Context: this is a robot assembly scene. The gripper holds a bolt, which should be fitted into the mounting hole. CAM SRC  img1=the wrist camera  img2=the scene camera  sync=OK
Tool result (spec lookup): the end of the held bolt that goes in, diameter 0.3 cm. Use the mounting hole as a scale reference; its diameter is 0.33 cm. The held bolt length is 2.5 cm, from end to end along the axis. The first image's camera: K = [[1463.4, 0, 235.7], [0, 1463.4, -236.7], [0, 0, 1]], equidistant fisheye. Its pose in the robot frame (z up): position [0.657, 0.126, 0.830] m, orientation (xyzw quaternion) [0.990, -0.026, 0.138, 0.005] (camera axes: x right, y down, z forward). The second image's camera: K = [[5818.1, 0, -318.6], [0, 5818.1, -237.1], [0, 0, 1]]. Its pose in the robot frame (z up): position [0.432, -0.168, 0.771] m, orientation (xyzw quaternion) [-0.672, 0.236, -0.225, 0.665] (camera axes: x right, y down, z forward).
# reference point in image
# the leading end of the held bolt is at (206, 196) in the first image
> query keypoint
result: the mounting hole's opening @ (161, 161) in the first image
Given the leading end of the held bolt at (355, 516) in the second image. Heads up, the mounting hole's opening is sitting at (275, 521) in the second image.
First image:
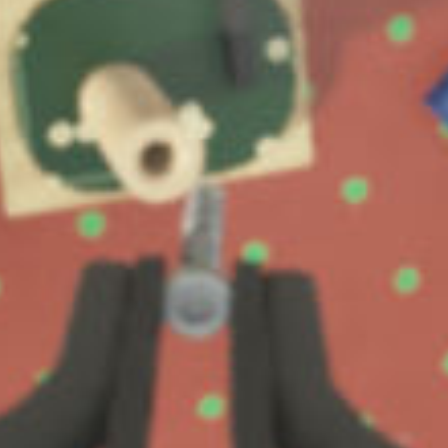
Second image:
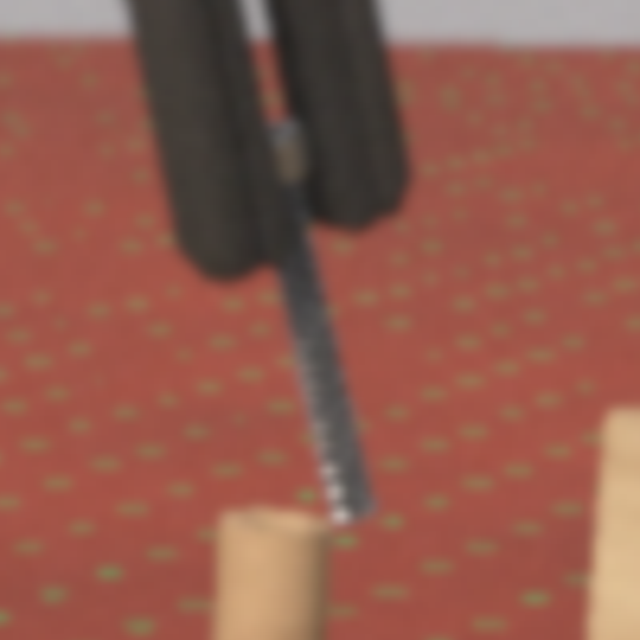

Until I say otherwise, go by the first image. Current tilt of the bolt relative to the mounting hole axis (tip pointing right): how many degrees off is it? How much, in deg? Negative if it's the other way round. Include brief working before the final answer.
Tip at (206, 196)
20 mm back along its center line: (198, 281)
If it were straight, that would be at (283, 297)
The difference has a component of 81.0 px left
At about 14.13 px/mm, that's 81.0 / 14.13 = 5.7 mm
Its back end leans asin(5.7 / 20) = 17° that way, so its tip points right
Final answer: 17

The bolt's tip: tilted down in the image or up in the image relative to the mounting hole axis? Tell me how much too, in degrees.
Down, 4°

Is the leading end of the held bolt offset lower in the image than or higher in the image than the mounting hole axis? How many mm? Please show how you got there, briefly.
Tip at (206, 196), mounting hole at (161, 161)
Gap along the axis ≈ 0.6 mm
Pushed straight in, it lands at (204, 193)
Its miss has a component of 36.7 px down in the image
Scale that way ≈ 11.39 px/mm
Offset = 36.7 / 11.39 = 3.2 mm
Final answer: Lower, 3.2 mm

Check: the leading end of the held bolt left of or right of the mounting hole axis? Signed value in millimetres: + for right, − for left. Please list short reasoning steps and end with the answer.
Tip at (206, 196), mounting hole at (161, 161)
Gap along the axis ≈ 0.6 mm
Pushed straight in, it lands at (204, 193)
Its miss has a component of 43.4 px right
Scale that way ≈ 12.02 px/mm
Offset = 43.4 / 12.02 = 3.6 mm
Final answer: 3.6
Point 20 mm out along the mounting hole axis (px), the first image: (230, 258)
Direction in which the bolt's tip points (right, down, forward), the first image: [0.01, 0.00, 1.00]
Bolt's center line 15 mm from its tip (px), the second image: (301, 287)
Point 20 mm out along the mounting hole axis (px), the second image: (291, 200)
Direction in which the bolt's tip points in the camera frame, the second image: [0.24, 0.95, 0.18]
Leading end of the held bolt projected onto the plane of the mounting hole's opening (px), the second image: (354, 526)

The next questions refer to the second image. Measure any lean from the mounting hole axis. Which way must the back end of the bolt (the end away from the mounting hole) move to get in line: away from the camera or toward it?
Away from the camera
